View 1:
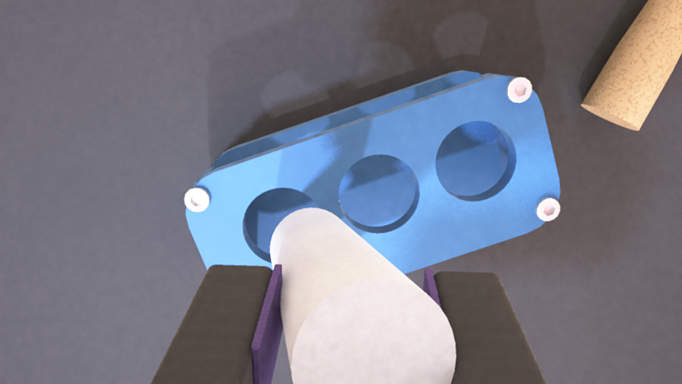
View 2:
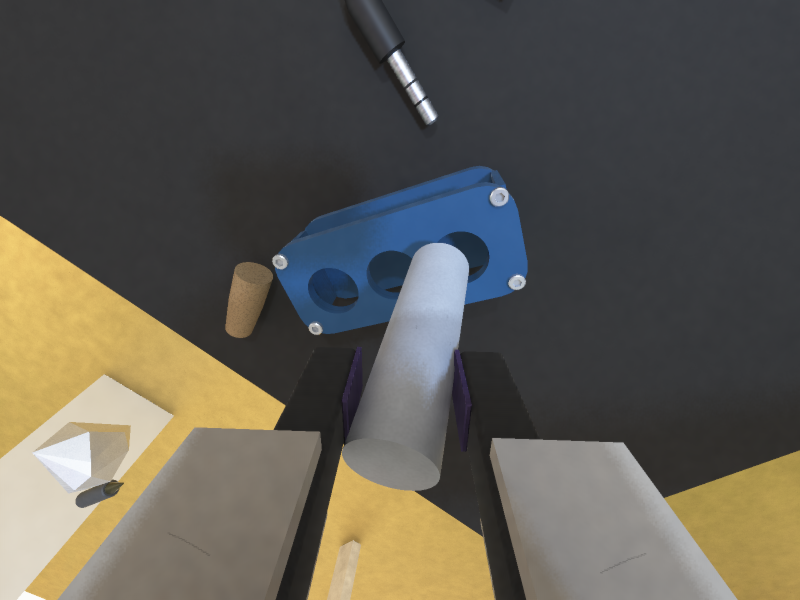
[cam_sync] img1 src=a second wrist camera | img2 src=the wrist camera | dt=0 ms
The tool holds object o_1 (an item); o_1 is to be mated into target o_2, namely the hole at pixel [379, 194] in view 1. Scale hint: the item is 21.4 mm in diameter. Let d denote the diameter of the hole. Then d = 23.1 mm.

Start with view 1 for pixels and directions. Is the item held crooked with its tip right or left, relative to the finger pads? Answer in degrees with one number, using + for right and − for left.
-11
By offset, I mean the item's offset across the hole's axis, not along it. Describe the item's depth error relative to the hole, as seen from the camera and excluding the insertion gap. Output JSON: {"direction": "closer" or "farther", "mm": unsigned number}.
{"direction": "farther", "mm": 6.7}
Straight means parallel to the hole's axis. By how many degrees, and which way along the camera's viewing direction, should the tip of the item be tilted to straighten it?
8° toward the camera
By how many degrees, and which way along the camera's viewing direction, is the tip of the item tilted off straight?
8° away from the camera
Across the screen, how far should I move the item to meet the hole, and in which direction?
21.3 mm to the right
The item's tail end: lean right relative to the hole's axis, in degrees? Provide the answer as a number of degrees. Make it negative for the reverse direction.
8
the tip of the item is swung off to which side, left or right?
left
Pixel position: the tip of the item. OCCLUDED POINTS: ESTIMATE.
(310, 247)
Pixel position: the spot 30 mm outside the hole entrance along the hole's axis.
(395, 228)
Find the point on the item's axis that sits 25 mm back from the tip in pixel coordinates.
(323, 269)
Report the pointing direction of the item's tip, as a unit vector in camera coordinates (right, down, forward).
[-0.16, -0.09, 0.98]
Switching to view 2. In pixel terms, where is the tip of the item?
(440, 266)
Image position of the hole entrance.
(393, 276)
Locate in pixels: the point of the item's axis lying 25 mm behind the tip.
(429, 310)
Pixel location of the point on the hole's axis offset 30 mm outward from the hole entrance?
(381, 314)
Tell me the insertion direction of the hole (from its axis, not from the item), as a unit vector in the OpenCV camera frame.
[0.12, -0.50, 0.86]
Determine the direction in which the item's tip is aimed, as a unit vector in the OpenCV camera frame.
[0.22, -0.63, 0.75]
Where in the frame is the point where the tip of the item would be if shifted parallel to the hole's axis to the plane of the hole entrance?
(440, 253)
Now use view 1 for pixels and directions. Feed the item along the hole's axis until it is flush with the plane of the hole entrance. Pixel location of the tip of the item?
(310, 232)
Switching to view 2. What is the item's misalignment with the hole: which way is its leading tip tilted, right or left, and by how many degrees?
Right, 5 degrees
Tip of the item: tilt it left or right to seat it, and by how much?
Left by 5°
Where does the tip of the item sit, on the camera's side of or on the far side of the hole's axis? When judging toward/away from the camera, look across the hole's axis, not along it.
camera's side
